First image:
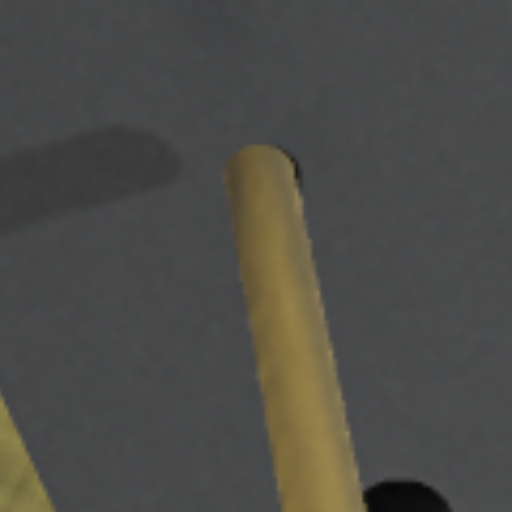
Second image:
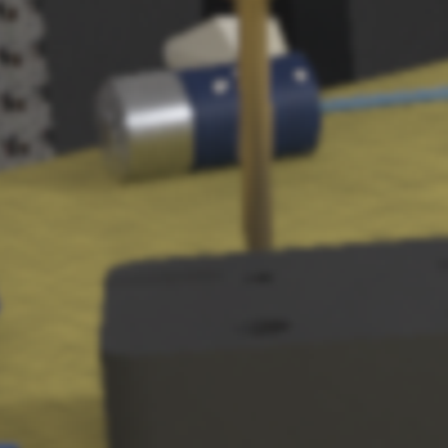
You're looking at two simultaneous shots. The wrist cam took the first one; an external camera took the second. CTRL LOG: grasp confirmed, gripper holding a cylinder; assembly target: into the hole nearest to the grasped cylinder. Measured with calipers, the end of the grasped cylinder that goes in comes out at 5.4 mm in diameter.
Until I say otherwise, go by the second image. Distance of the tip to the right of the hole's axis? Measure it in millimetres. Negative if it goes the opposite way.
0.5
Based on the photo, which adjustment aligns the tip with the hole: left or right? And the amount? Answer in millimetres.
0.5 mm left
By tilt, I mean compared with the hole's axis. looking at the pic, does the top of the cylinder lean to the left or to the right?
right
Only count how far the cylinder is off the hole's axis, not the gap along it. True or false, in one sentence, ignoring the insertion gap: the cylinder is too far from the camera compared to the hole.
True, it is too far from the camera.
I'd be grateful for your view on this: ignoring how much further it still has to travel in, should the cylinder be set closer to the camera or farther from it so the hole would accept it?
closer
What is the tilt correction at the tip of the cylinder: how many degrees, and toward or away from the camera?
21° toward the camera
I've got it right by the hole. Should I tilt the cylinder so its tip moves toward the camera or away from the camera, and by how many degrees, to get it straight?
Tip toward the camera, 21°
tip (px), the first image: [258, 171]
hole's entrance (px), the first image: [266, 178]
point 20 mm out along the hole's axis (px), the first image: [252, 263]
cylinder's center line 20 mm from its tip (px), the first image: [290, 340]
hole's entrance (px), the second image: [258, 278]
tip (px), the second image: [258, 243]
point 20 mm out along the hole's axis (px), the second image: [249, 170]
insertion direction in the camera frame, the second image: [0.09, 0.97, 0.23]
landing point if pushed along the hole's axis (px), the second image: [260, 274]
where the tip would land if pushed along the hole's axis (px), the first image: [262, 149]
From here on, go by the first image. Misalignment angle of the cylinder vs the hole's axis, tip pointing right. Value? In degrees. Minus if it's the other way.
-12
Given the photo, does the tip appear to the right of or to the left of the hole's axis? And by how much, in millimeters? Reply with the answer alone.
0.7 mm left
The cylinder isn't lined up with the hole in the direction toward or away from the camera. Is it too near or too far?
Too near
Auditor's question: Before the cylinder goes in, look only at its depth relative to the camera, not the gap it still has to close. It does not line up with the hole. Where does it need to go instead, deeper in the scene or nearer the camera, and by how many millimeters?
Deeper in the scene, 2.3 mm
